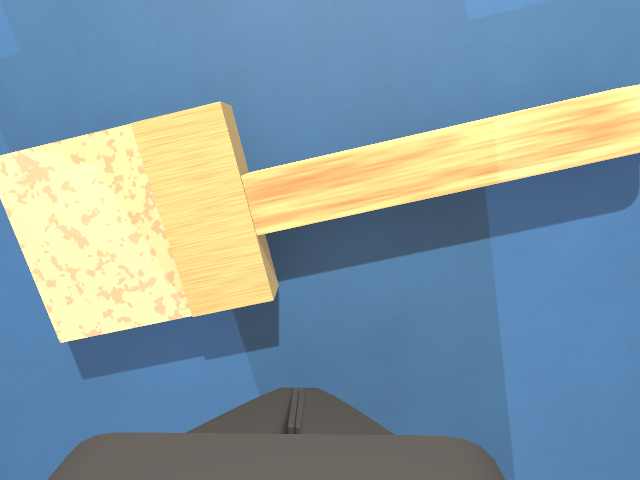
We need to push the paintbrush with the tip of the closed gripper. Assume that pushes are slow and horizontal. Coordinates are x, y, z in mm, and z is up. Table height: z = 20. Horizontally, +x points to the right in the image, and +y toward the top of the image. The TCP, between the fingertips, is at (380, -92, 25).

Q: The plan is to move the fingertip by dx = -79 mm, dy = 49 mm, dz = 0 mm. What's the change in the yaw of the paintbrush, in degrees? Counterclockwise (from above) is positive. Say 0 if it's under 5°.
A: -16

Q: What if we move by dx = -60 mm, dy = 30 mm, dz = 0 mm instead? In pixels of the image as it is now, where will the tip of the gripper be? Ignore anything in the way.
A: (116, 310)

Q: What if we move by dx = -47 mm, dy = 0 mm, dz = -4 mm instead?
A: (168, 384)
